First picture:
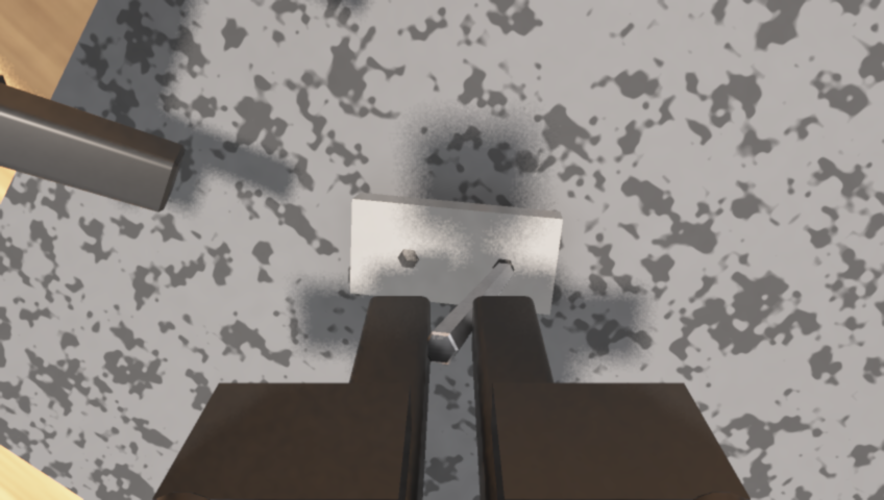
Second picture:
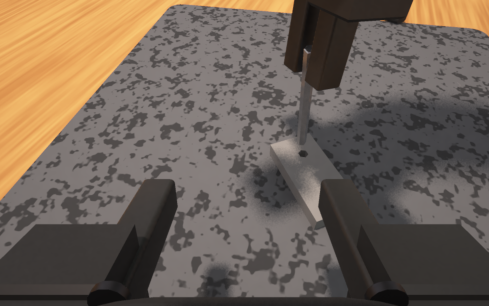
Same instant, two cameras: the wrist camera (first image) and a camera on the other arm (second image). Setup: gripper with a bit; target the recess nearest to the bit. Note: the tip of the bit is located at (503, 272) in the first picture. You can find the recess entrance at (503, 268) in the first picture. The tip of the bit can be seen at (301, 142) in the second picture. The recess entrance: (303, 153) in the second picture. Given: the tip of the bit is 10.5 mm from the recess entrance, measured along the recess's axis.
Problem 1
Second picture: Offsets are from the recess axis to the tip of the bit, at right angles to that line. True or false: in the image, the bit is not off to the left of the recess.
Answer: False

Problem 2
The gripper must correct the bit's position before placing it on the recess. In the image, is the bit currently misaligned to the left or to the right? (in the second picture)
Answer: To the left

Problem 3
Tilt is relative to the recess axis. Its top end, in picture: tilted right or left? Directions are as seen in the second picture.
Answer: left

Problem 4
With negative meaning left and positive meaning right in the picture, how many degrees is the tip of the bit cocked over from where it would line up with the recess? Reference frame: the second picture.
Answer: 3°

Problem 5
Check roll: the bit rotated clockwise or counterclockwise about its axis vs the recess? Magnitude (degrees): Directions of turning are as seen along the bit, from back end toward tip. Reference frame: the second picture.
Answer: Counterclockwise, 4°

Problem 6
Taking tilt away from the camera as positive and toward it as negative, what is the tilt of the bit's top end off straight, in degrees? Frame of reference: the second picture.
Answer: -11°

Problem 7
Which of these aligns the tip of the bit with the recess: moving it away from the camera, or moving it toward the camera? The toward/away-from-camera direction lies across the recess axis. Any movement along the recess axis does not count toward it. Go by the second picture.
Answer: Away

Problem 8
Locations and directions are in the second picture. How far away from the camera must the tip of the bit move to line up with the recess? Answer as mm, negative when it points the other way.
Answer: 2
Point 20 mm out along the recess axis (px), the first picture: (501, 298)
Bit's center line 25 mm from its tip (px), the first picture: (485, 293)
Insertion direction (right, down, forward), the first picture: [0.11, -0.28, 0.95]
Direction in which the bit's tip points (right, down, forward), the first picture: [0.23, -0.12, 0.97]
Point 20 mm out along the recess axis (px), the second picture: (308, 127)
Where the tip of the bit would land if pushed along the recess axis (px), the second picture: (298, 155)
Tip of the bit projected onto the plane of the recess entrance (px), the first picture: (504, 258)
